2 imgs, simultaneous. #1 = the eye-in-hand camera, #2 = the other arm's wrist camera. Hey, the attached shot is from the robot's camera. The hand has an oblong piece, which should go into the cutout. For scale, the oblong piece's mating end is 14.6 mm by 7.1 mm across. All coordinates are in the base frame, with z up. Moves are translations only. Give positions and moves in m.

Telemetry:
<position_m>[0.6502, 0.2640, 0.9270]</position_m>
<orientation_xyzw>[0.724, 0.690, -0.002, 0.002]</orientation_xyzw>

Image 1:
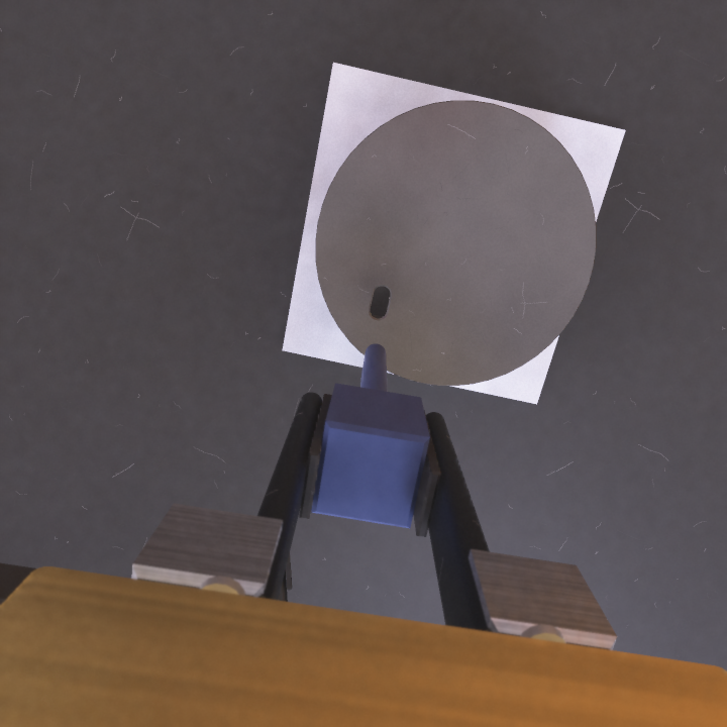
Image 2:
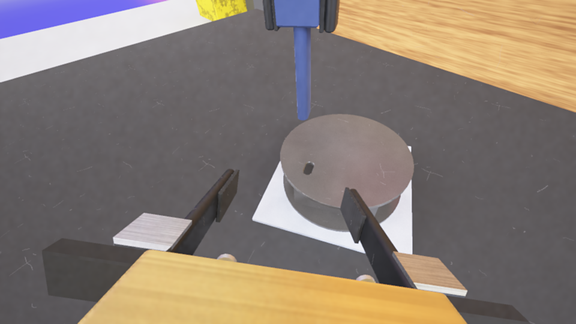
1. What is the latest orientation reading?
[0.724, 0.690, -0.002, 0.002]

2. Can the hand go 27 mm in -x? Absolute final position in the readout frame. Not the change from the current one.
[0.6232, 0.2640, 0.9270]
